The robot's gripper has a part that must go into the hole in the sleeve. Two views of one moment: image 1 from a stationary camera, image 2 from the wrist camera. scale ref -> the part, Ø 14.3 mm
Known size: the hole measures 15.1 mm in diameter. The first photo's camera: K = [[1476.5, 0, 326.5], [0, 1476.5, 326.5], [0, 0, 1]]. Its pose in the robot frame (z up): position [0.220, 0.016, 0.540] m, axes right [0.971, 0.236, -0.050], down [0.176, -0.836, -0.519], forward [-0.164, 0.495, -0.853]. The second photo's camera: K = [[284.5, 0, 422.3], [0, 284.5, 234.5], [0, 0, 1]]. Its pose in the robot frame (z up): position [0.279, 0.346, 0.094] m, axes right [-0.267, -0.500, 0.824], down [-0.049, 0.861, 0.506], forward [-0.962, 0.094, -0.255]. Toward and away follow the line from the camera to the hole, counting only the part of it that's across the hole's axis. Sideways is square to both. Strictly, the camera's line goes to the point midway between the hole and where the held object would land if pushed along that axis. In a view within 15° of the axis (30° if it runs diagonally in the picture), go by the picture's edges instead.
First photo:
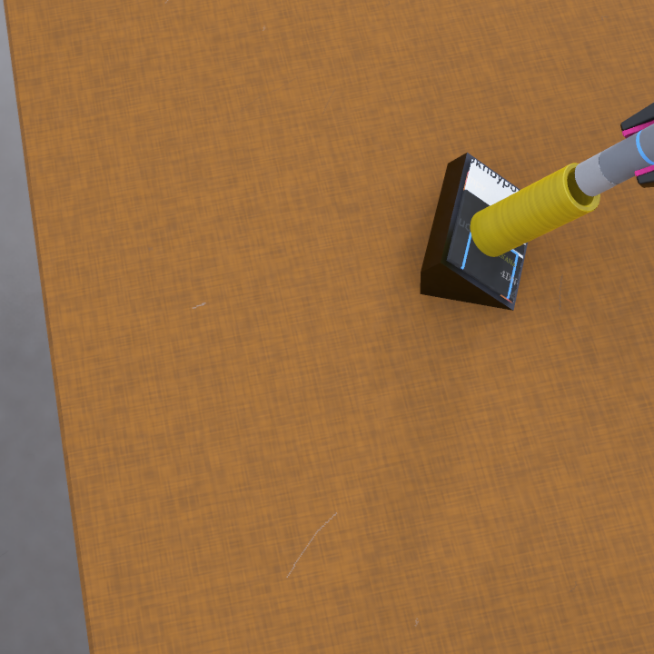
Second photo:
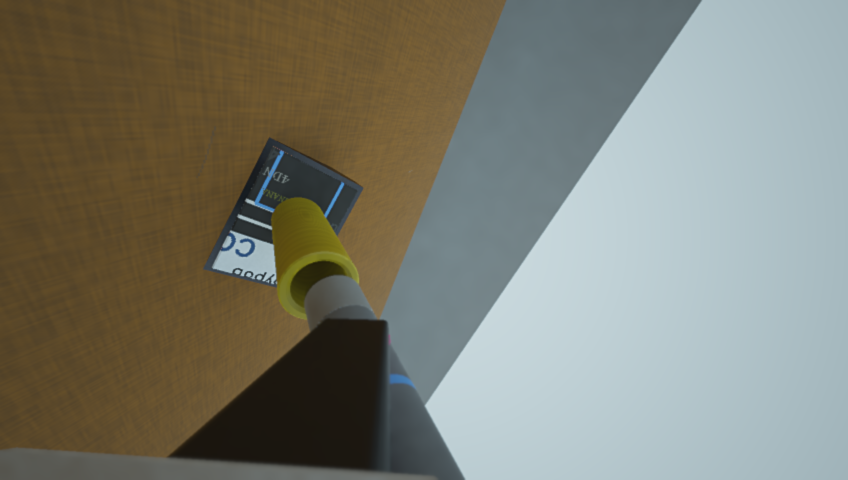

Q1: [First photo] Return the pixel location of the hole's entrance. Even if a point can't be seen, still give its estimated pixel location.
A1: [582, 187]
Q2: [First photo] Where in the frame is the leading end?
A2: [587, 180]
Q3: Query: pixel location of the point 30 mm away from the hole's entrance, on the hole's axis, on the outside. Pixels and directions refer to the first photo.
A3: [638, 159]
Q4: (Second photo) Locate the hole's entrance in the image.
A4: [321, 287]
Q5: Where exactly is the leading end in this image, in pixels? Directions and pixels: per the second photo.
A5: [333, 299]
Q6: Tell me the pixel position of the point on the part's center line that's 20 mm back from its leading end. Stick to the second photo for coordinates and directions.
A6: [354, 353]
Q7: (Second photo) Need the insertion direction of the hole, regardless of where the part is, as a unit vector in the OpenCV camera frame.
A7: [-0.46, -0.36, 0.81]
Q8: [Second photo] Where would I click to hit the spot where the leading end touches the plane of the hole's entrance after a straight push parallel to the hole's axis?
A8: [329, 289]
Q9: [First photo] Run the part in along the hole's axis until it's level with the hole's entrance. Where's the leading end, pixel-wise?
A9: [578, 184]
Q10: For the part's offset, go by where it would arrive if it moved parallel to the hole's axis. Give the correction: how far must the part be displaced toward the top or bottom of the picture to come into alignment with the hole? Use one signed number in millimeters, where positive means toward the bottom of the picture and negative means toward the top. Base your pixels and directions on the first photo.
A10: +1.7 mm
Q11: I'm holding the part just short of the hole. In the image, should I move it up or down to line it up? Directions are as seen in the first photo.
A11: down
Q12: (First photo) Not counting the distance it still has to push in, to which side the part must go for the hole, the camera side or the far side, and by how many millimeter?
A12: To the far side, 1.8 mm.
